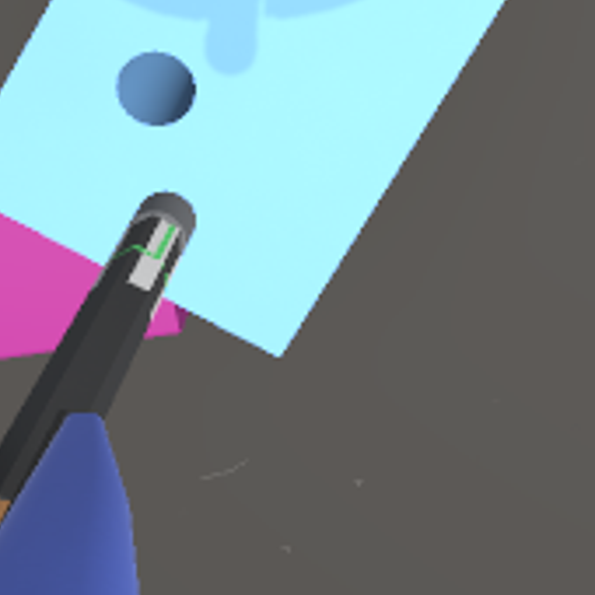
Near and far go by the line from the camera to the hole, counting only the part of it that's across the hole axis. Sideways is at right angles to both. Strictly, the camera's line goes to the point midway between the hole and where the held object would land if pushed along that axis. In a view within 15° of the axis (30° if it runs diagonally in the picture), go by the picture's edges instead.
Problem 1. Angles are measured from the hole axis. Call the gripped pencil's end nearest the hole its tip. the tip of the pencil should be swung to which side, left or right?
left

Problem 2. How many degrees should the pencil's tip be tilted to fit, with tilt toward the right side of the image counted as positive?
-2°

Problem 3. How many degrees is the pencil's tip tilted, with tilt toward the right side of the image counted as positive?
2°

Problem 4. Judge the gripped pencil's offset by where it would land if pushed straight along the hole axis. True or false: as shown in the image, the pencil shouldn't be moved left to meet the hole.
False
